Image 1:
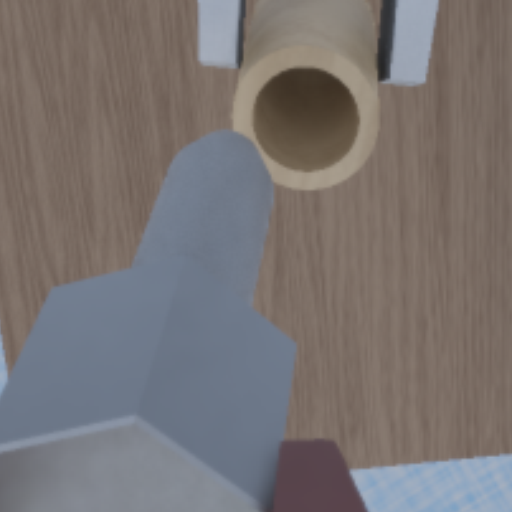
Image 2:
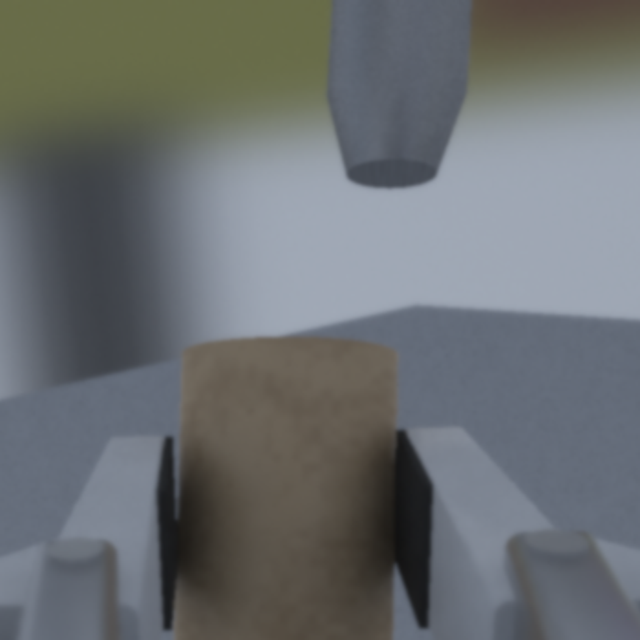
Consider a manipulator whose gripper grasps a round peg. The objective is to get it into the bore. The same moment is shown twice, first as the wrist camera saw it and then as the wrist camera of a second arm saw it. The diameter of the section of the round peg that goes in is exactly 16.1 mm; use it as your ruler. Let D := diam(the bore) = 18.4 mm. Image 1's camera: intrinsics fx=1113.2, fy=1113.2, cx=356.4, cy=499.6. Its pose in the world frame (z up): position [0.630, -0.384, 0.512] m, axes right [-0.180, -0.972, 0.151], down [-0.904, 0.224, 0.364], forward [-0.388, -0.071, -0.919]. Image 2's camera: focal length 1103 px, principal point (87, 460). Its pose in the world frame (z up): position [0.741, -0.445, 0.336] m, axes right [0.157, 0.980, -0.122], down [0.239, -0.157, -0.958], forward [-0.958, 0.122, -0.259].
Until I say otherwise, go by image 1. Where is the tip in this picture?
(228, 162)
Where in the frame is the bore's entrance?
(305, 120)
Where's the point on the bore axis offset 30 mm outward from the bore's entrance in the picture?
(299, 198)
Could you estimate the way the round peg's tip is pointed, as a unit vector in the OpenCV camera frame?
[0.04, -0.65, 0.75]
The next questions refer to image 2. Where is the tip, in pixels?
(391, 174)
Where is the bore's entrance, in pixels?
(288, 355)
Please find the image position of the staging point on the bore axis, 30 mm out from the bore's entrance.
(294, 108)
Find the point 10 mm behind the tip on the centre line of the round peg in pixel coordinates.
(395, 92)
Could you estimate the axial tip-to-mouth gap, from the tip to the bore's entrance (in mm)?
22
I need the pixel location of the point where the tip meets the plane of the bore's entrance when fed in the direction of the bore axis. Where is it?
(388, 355)
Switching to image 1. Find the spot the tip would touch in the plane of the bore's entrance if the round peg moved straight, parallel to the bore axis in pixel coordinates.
(239, 109)
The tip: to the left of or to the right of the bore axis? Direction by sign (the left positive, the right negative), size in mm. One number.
+11
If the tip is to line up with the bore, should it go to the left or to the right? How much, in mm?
11 mm right
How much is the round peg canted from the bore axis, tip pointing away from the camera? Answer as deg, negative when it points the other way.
-1
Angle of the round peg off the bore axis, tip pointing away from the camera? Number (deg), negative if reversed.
-1
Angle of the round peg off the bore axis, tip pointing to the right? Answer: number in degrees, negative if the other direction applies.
+2
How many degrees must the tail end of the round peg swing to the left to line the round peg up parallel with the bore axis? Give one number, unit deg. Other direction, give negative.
-2
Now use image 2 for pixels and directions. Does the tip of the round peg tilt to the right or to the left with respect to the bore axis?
Left
